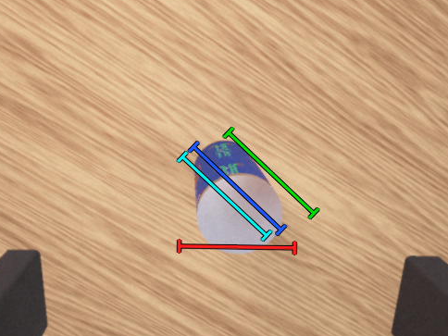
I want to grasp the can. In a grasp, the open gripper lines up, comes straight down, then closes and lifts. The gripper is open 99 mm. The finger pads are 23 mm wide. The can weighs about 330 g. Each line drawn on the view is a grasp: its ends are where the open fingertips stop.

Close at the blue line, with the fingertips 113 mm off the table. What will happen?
It's held firmly, and lifts cleanly.
